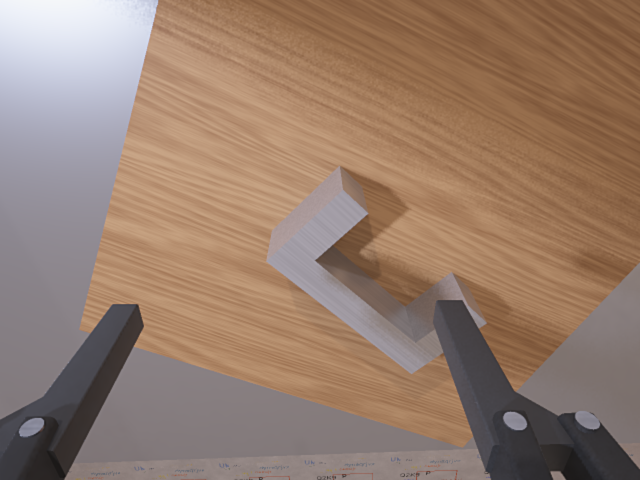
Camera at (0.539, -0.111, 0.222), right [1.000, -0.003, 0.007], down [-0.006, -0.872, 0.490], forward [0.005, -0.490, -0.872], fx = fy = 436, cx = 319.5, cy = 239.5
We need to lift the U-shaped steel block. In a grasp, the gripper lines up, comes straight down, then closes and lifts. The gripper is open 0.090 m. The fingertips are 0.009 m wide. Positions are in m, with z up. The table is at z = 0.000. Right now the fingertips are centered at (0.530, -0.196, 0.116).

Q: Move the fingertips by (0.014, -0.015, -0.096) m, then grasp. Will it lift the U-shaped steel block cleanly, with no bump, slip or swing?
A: No.
